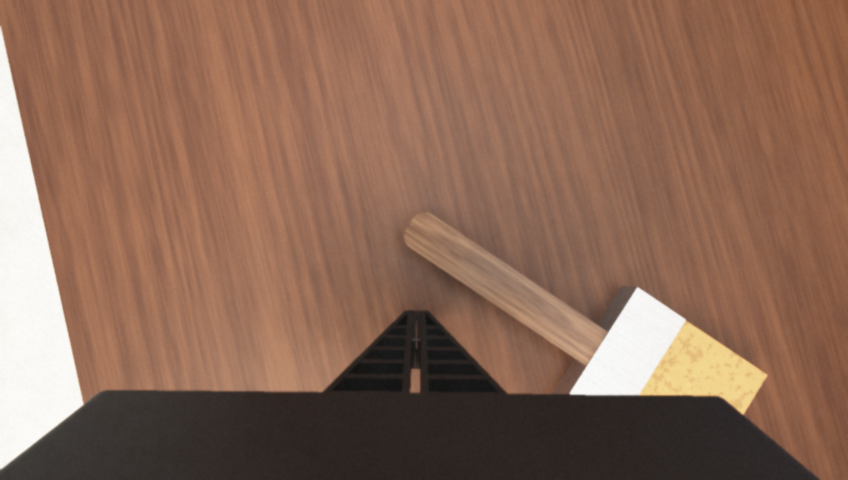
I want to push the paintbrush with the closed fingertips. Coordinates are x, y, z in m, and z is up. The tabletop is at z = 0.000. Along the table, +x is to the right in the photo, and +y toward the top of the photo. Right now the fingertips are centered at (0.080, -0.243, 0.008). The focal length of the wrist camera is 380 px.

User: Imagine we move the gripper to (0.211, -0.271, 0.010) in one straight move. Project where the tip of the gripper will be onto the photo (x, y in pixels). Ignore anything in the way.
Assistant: (702, 384)

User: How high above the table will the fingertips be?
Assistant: 0.010 m

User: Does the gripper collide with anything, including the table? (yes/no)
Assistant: yes
